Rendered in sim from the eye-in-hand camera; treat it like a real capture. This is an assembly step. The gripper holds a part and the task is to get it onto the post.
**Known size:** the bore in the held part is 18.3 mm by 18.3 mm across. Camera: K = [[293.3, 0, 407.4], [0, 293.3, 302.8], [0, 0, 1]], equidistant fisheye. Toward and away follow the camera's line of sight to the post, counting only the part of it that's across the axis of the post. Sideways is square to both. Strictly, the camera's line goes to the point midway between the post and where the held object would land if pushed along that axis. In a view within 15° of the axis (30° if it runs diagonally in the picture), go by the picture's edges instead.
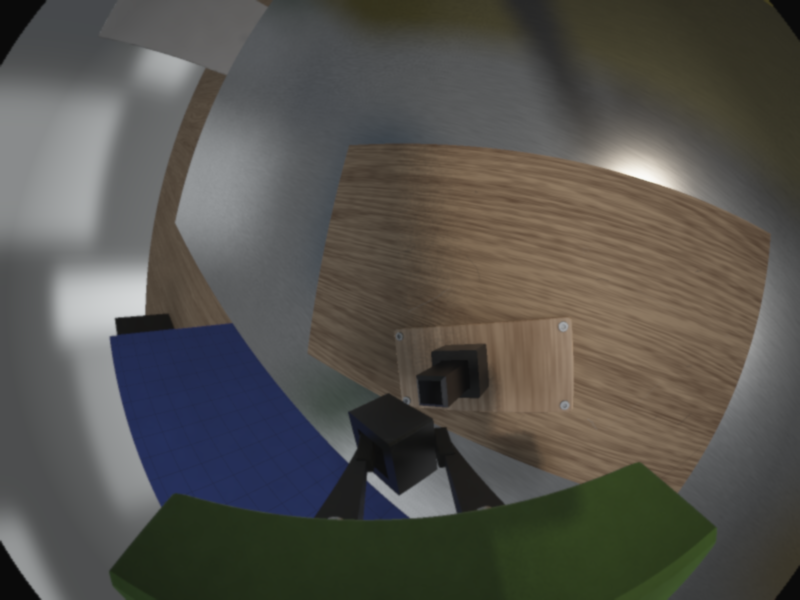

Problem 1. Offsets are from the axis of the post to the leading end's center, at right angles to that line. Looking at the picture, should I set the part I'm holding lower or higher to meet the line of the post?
higher
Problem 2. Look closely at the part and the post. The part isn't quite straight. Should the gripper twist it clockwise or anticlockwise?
anticlockwise
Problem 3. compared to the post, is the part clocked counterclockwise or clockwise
clockwise
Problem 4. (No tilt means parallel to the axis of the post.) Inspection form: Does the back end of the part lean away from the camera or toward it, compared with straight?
The back end leans 23.3° away from the camera.
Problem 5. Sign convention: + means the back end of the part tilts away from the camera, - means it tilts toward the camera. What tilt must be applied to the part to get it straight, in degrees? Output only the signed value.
-23.3
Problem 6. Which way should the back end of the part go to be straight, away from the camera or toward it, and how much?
Toward the camera, 23.3 degrees.
